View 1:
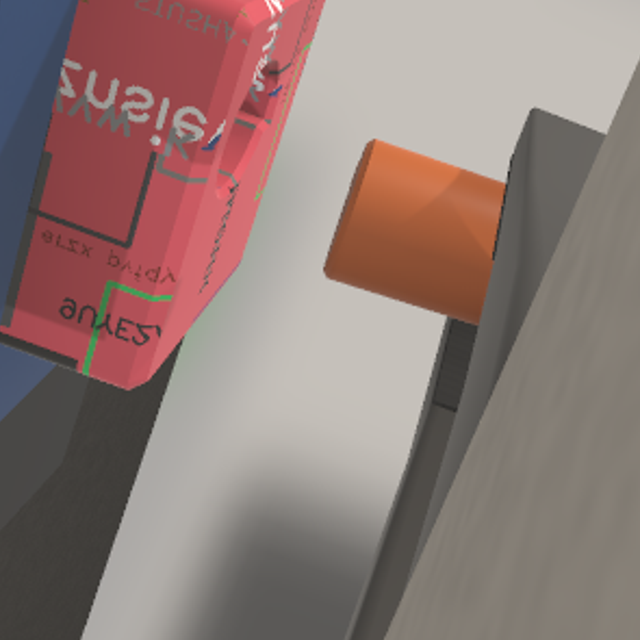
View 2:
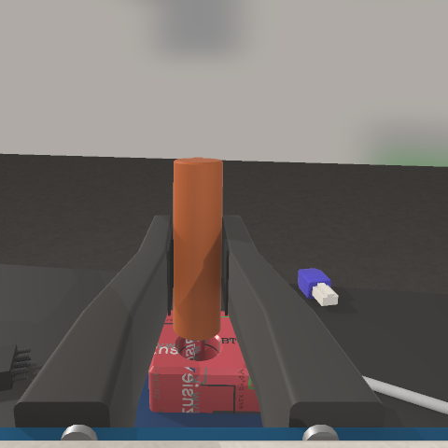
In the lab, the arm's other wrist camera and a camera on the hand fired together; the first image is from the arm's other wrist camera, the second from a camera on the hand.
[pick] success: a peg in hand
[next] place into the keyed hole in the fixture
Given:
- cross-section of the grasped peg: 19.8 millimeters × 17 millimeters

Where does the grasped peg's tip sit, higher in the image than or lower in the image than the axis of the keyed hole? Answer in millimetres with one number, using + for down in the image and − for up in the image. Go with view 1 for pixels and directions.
4.6
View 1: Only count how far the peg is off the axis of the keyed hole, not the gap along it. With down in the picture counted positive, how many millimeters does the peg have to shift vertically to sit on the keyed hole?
-4.6 mm
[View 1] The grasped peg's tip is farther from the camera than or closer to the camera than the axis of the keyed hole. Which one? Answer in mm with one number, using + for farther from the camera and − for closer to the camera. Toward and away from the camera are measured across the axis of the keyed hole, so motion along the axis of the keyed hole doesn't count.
-12.3
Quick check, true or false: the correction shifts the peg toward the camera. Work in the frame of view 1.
False
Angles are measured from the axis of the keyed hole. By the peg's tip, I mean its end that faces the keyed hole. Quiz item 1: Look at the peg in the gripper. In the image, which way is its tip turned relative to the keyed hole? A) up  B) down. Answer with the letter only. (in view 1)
B
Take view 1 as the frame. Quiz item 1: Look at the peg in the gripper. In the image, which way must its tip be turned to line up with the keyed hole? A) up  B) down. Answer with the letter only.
A
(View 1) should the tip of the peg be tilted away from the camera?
yes
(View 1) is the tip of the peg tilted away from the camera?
no
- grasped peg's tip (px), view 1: (345, 205)
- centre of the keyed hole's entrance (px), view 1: (248, 129)
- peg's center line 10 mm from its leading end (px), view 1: (426, 232)
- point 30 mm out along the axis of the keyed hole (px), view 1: (466, 211)
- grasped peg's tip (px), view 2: (196, 329)
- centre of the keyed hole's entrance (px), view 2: (199, 344)
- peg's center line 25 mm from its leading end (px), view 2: (197, 261)
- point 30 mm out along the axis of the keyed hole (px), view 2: (199, 276)
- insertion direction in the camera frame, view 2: [0.00, 0.97, 0.23]
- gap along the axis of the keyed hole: 16.1 mm
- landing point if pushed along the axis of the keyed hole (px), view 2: (196, 367)
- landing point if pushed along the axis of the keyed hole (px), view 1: (214, 156)
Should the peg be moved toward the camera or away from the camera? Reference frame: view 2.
away from the camera
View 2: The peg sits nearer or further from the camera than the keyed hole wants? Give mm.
Nearer, 13.1 mm.
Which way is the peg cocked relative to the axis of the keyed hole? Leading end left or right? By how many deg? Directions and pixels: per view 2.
0°
